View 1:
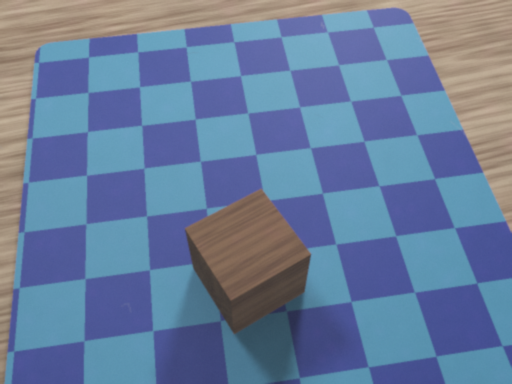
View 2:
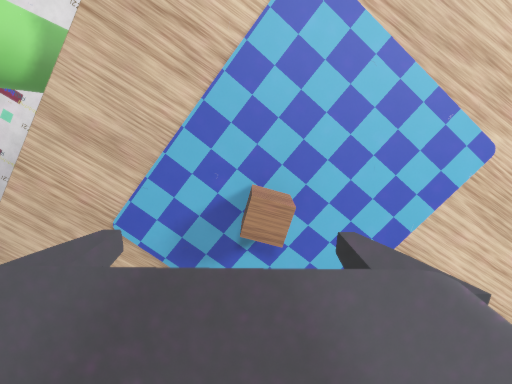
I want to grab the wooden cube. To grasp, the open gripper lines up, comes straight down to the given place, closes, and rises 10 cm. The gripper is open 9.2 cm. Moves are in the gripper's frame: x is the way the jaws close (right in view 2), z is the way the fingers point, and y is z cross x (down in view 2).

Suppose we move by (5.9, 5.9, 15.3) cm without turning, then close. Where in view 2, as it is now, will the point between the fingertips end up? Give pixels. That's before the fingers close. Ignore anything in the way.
(299, 226)

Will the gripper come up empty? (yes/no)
yes

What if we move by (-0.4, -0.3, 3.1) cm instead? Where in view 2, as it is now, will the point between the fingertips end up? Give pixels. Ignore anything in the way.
(228, 210)

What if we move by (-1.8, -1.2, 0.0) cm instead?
(187, 213)
